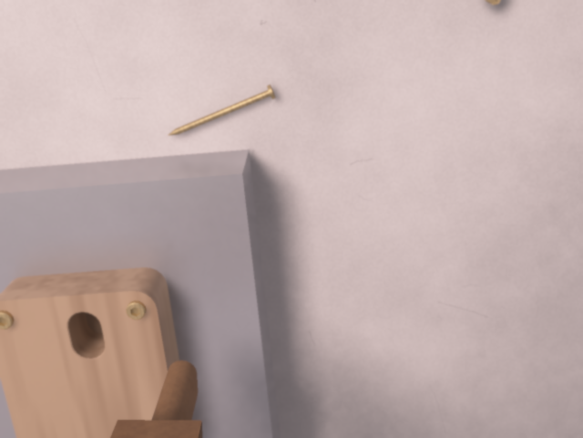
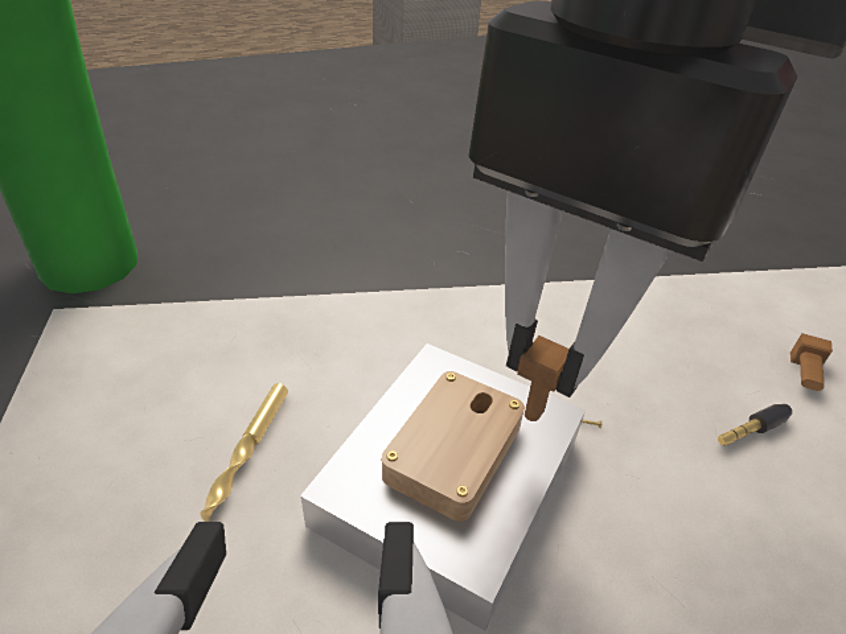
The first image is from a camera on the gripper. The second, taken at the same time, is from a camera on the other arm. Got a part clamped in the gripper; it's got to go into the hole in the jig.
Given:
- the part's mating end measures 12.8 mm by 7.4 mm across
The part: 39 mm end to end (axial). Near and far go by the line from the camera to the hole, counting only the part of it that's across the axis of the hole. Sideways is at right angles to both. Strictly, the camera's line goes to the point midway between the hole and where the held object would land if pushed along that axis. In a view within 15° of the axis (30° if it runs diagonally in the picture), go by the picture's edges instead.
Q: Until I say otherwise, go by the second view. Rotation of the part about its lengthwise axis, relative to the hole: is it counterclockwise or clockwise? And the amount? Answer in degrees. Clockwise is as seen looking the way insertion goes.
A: Clockwise, 5°

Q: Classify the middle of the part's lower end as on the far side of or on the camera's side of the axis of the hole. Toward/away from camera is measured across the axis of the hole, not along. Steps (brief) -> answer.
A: The second view: tip at (534,411), hole at (481,402)
The first view: tip at (183,382), hole at (86,336)
Let g be the gap along the axis, d the offset away from the second view's camera, and s the offset to the right in the second view
s ≈ 26.2 mm
In the second view it looks 0.0 mm out along the axis: 0.66 g + 0.75 d - 0.05 s = 0.0
In the first view it looks -0.7 mm out along the axis: 0.56 g - 0.52 d - 0.65 s = -0.7
Solving: g = 16.9 mm, d = -13.2 mm
Answer: Camera's side
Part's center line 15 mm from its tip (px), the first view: (172,418)
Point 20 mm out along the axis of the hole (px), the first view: (63,376)
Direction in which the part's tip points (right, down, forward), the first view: [0.01, -0.34, 0.94]
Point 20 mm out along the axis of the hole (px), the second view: (485,376)
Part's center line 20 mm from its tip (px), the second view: (541,383)
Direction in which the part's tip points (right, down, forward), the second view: [-0.04, 0.75, 0.66]
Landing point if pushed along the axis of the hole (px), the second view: (529,434)
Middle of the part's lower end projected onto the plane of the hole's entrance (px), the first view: (192,347)

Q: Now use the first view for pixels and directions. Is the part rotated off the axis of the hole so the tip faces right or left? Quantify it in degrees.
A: 0°
